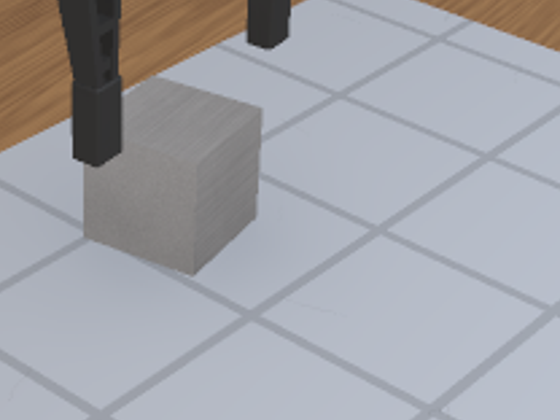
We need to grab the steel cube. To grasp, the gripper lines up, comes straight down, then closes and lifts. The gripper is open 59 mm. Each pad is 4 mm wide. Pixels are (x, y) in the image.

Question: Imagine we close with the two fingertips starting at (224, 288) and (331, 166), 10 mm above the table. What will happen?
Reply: The fingers miss it, and close on air.
